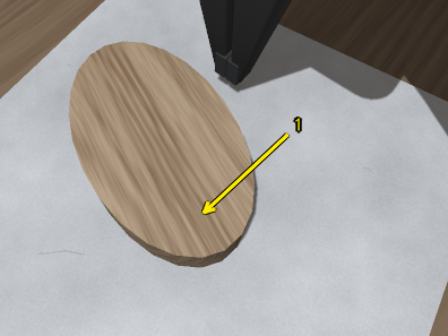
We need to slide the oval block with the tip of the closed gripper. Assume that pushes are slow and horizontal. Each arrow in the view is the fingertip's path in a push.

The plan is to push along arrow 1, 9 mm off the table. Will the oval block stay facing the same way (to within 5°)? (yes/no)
no
